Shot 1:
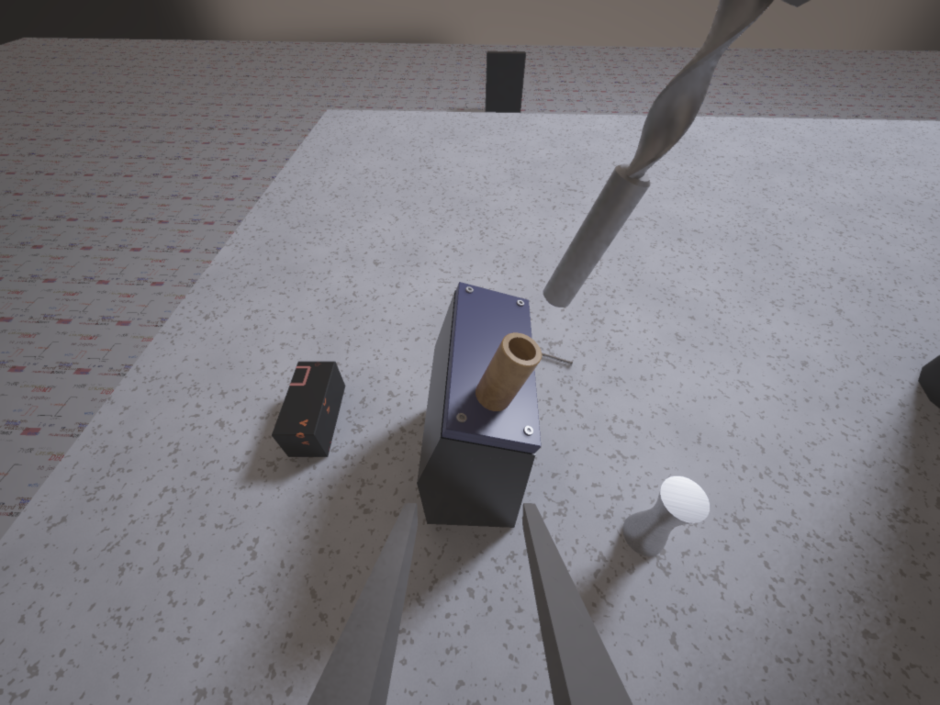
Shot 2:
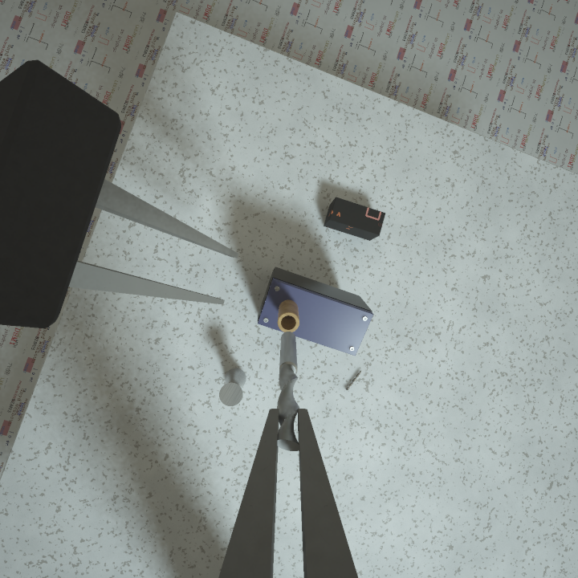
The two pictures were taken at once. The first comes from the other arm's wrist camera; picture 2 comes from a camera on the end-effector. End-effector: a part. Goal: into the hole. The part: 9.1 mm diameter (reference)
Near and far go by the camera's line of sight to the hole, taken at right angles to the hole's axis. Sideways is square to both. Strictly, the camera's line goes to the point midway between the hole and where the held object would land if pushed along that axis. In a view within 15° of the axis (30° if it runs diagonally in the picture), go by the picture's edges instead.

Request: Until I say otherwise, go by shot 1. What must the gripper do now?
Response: It's lined up and straight, so guide it straight in.
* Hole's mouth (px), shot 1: [522, 348]
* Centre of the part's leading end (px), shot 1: [555, 298]
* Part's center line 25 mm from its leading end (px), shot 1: [598, 230]
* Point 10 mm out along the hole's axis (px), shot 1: [533, 330]
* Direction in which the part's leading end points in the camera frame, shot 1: [-0.29, 0.61, 0.74]
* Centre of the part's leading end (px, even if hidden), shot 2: [288, 337]
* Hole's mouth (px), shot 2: [288, 322]
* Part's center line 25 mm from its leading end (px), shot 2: [288, 356]
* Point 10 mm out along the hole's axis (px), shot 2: [288, 328]
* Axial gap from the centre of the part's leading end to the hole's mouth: 24.7 mm
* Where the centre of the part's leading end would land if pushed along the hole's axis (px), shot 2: [288, 323]
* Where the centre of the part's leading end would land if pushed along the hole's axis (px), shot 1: [523, 348]
